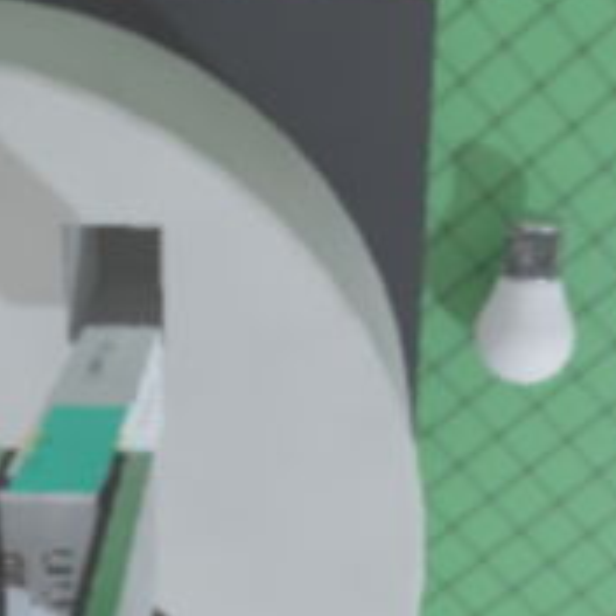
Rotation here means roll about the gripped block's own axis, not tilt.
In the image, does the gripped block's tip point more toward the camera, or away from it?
away

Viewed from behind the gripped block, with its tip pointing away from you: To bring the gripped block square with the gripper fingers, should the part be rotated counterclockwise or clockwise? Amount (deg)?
0°

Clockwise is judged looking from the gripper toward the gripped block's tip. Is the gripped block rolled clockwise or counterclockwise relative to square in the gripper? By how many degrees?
0°

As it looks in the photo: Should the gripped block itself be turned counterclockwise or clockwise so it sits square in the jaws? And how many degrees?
0°
